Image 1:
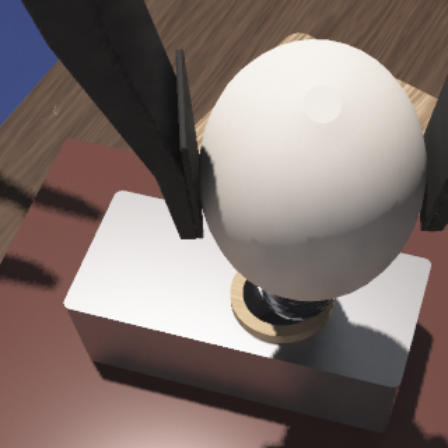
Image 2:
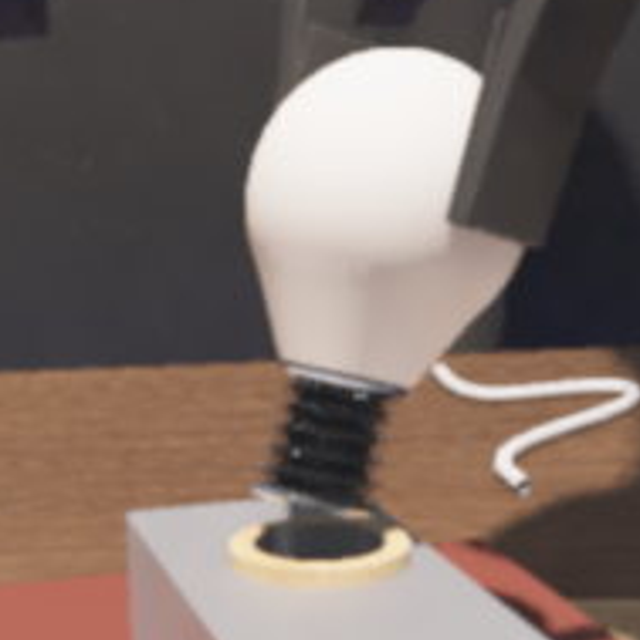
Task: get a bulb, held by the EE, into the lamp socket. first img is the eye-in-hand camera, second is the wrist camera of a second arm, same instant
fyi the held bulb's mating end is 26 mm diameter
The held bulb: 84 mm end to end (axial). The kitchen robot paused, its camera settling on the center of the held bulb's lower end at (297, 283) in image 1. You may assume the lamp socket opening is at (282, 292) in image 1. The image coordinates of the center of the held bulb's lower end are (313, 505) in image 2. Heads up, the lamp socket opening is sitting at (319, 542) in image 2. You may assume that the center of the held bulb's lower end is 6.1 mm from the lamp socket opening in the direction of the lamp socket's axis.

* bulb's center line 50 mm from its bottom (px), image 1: (309, 199)
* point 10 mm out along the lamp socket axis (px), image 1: (282, 270)
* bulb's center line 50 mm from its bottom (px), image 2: (377, 246)
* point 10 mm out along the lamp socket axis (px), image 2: (320, 492)
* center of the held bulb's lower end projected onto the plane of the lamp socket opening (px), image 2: (312, 534)
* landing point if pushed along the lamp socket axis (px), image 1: (297, 296)
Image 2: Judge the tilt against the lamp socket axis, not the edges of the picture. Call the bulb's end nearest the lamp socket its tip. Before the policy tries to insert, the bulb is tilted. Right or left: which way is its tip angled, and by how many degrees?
Left, 13 degrees
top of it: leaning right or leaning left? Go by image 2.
right
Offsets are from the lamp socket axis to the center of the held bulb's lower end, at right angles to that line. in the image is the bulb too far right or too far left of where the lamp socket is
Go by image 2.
too far left
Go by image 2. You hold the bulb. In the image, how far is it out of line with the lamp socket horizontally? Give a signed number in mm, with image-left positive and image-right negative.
+1.4 mm
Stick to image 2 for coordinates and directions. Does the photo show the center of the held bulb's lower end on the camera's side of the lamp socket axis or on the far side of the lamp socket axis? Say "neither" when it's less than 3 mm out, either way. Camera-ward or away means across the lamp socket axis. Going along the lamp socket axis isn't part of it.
far side
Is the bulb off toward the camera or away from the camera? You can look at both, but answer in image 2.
away from the camera
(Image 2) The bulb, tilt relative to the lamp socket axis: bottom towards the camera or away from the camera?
towards
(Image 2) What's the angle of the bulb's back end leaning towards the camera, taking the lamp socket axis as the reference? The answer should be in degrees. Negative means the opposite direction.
-12
